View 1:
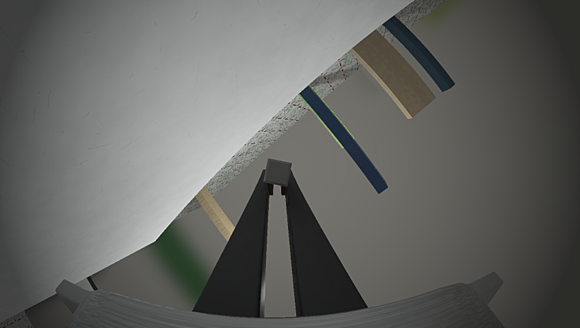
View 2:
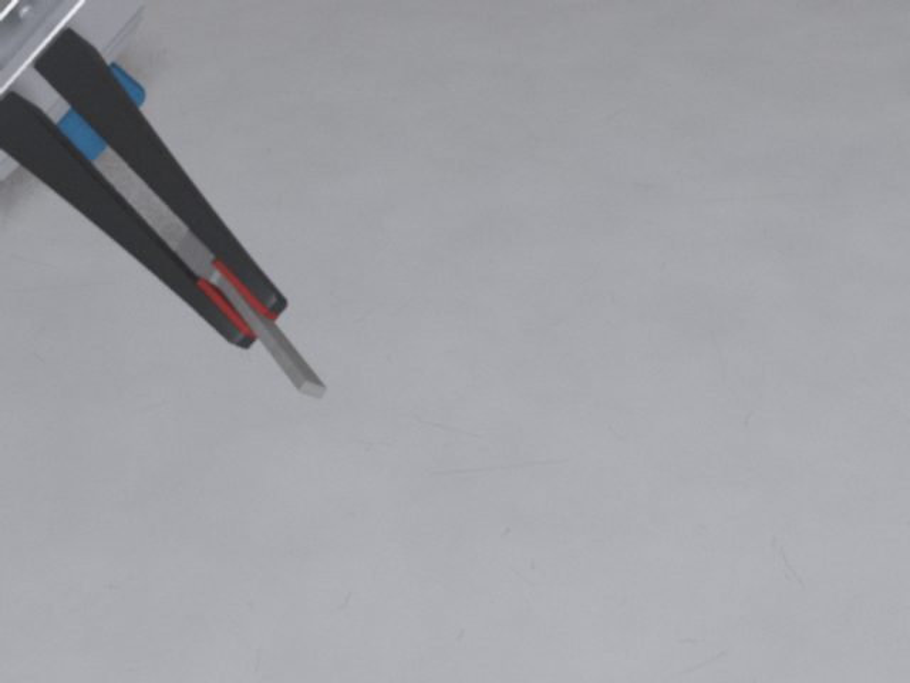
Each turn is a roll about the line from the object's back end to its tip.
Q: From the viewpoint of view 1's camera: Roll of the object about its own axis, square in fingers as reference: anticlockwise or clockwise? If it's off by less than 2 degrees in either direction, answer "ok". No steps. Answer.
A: clockwise
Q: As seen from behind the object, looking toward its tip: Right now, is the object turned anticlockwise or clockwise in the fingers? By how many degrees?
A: 12 degrees clockwise
